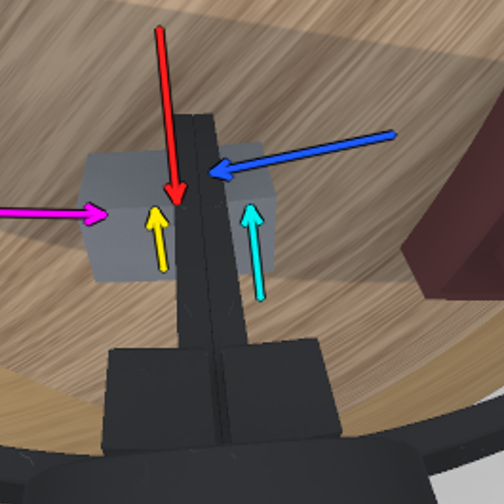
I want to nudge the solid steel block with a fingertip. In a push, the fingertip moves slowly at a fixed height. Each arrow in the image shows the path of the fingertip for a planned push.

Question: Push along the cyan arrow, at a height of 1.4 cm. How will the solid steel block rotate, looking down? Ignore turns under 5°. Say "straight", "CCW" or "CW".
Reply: CCW

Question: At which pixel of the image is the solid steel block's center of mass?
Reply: (178, 214)

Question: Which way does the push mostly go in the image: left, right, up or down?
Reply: up
